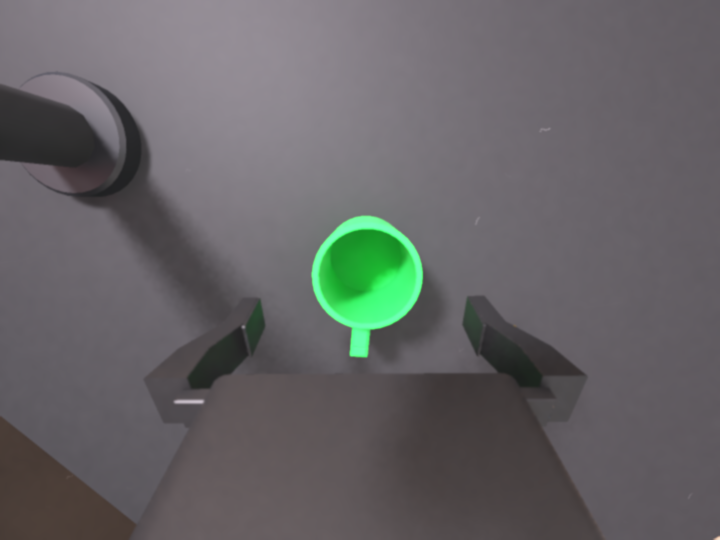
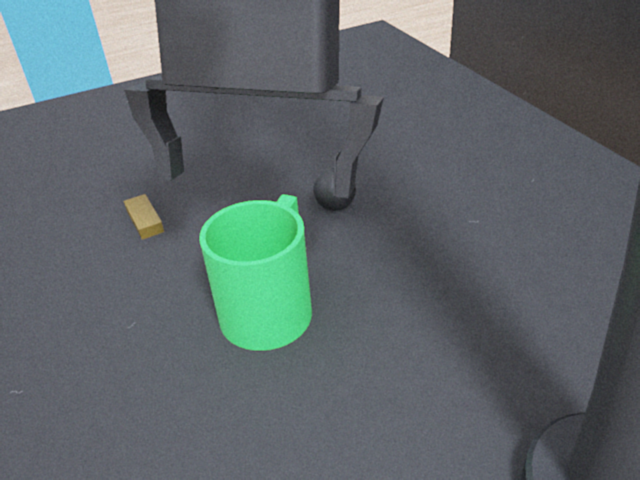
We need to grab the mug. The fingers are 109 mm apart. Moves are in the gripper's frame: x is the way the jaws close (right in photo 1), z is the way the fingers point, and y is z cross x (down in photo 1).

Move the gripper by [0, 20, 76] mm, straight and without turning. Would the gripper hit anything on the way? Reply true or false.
false

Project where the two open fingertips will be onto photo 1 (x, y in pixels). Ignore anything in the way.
[294, 277] and [432, 276]

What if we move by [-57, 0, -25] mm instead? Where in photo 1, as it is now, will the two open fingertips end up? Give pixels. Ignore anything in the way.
[130, 342] and [359, 341]

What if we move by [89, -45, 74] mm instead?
[412, 193] and [572, 191]

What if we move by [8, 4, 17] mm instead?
[286, 301] and [469, 299]

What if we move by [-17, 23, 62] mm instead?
[268, 289] and [412, 288]
